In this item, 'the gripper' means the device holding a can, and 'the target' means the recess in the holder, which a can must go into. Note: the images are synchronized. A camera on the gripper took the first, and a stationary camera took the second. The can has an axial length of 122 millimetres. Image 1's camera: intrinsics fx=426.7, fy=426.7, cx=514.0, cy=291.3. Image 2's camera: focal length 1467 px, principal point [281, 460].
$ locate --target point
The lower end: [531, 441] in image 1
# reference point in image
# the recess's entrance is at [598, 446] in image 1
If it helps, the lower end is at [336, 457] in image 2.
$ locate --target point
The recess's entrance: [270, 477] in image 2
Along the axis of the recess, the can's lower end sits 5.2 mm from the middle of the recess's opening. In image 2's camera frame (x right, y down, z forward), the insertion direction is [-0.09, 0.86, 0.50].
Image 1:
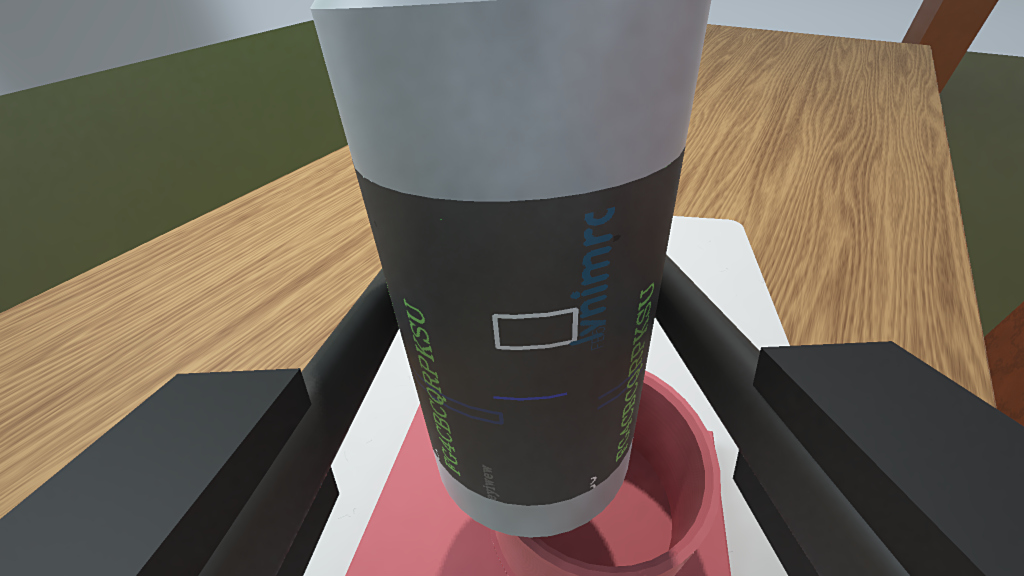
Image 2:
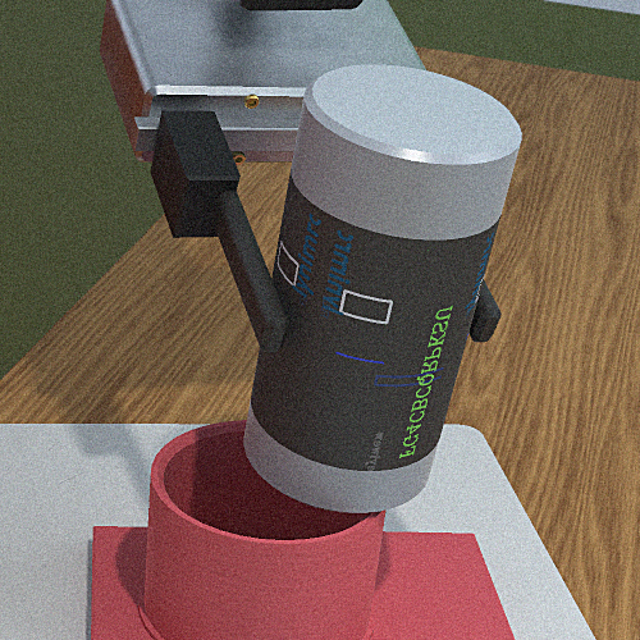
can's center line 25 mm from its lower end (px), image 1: [529, 389]
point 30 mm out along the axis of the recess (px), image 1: [610, 396]
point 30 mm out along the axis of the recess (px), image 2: [278, 395]
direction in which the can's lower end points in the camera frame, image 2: [-0.16, 0.79, 0.59]
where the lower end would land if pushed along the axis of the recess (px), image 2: [334, 471]
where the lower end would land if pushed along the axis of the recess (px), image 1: [531, 449]
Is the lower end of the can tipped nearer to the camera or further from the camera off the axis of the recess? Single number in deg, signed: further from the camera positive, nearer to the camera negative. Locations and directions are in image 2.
6
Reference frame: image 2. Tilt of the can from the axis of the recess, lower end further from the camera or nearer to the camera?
further
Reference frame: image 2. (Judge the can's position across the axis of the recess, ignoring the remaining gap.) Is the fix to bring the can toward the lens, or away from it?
Toward the lens, 8.9 mm.
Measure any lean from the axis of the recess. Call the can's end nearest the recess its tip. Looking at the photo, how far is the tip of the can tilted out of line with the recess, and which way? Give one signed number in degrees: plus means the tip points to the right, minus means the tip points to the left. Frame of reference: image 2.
-4°
